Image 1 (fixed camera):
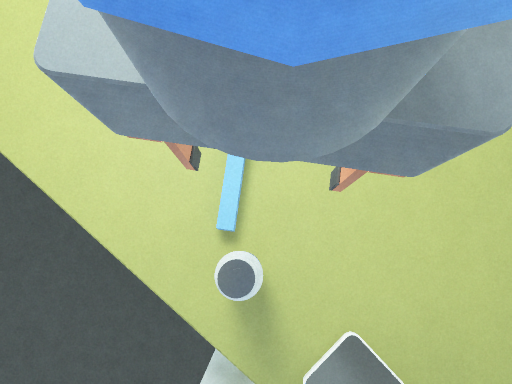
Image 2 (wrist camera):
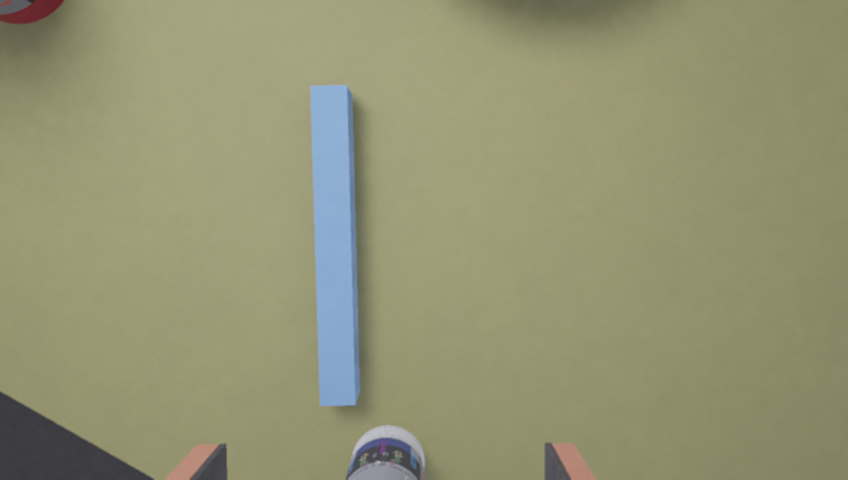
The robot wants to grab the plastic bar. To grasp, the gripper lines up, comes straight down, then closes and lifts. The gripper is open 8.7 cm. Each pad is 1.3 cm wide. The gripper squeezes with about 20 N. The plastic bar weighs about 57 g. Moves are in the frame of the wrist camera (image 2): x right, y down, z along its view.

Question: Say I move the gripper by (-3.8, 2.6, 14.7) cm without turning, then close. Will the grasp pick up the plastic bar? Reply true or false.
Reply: true
